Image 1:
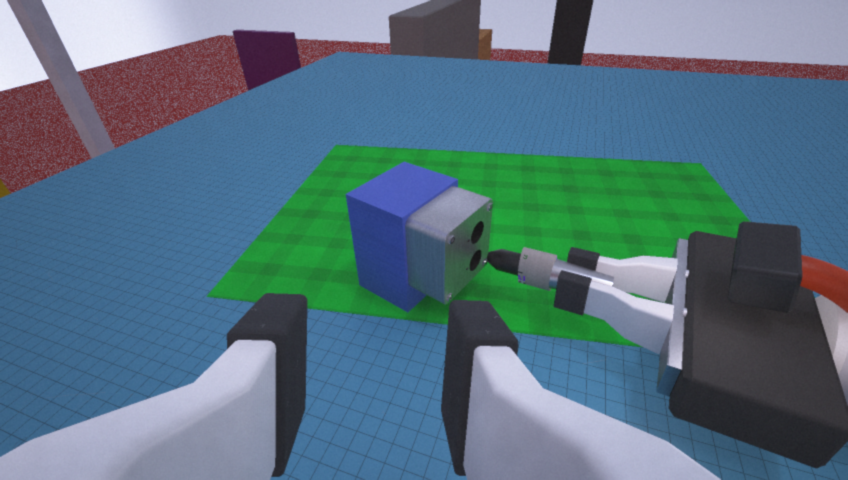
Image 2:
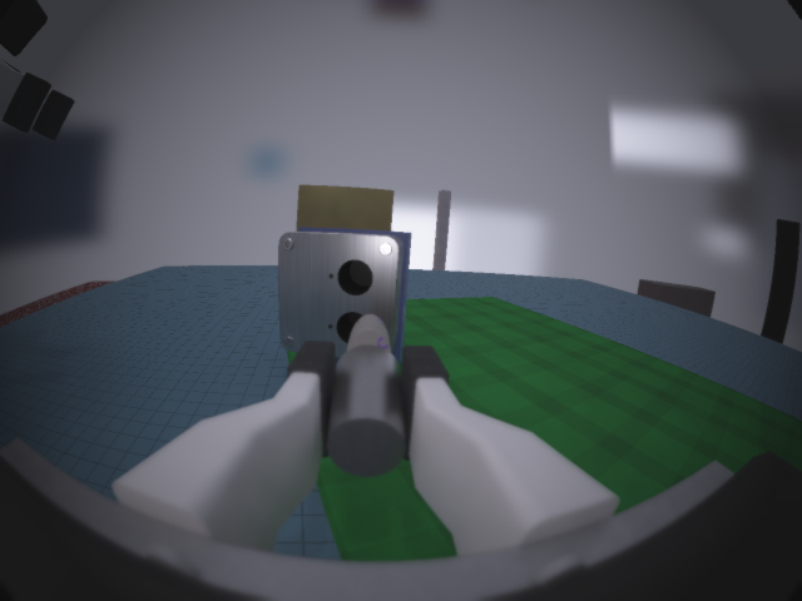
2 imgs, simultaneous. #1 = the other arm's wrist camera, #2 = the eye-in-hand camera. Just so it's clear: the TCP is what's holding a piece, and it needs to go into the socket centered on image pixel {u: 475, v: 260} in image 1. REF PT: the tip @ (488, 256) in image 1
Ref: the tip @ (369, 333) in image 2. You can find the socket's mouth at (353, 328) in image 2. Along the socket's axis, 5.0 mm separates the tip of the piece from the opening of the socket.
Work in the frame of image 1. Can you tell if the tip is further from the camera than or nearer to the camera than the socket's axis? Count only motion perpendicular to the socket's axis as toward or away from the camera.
further

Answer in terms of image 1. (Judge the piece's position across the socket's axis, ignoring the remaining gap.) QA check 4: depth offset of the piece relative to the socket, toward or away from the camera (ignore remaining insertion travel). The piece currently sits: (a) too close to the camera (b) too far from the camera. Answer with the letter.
b

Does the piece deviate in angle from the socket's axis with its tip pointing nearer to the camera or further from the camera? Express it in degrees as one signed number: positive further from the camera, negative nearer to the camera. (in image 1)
-4.6

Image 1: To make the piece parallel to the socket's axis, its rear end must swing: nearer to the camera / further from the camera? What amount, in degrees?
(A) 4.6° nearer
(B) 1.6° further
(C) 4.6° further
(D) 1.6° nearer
A

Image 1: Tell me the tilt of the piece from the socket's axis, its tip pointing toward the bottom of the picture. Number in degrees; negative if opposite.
8.0

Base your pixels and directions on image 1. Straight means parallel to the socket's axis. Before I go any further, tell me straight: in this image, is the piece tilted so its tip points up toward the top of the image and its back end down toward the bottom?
No
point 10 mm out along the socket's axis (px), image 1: (488, 266)
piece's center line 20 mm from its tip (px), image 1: (517, 264)
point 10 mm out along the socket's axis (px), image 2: (348, 336)
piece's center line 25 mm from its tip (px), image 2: (368, 354)
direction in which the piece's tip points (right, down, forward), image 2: [-0.09, -0.18, 0.98]
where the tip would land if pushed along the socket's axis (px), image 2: (371, 329)
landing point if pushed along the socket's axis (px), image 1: (481, 253)

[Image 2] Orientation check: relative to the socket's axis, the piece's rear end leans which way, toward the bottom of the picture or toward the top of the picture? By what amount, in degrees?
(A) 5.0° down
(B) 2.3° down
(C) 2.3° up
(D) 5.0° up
C
